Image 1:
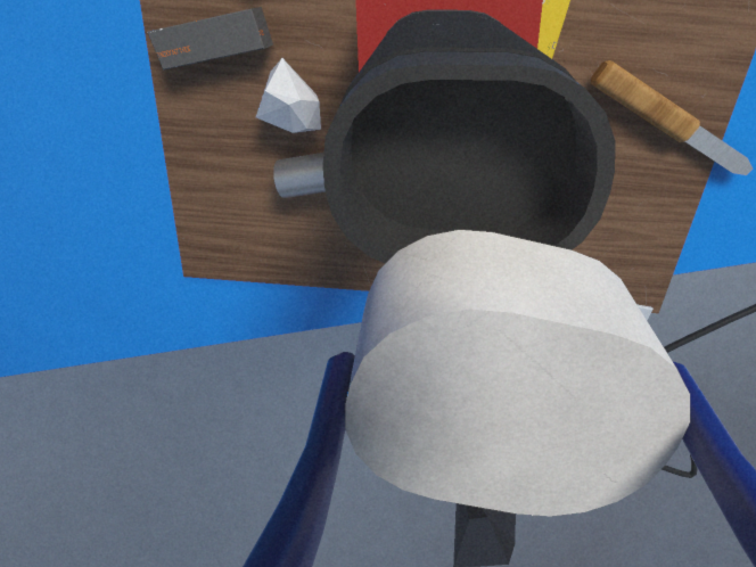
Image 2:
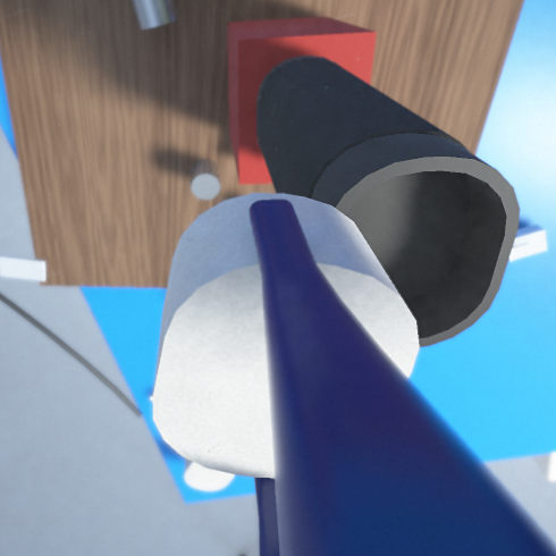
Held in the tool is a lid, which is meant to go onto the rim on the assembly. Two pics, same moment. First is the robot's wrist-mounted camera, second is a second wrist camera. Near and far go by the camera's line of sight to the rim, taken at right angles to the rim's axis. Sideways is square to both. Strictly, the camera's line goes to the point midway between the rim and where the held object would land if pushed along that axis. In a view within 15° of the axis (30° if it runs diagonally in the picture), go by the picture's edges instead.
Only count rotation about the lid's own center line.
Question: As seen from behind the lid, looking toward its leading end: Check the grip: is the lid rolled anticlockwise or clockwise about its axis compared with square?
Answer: Clockwise
